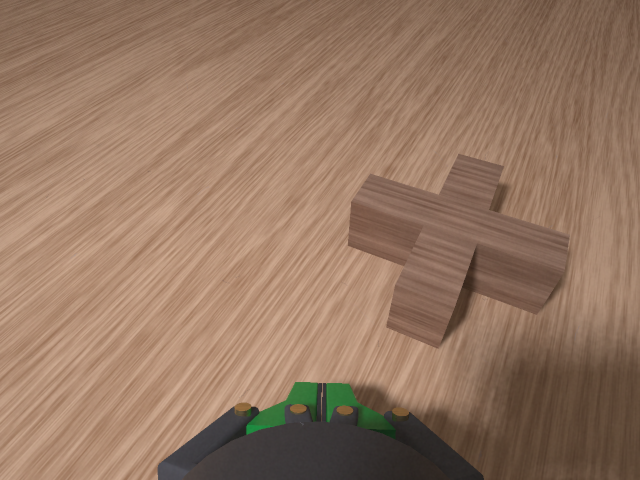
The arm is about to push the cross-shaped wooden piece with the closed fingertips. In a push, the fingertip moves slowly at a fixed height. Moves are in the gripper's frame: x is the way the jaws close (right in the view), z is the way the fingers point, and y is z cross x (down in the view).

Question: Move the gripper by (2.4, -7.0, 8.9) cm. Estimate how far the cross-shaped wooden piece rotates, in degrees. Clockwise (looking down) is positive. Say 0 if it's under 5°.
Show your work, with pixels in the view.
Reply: The push goes from (321, 412) to (375, 189).
In the view, it goes mostly up.
The center of mass is at (449, 240). Projected to the push's height, it's at (453, 226).
The push's line passes left of the center of mass.
Pushing up, left of the center of mass, turns it clockwise.
Answer: 37
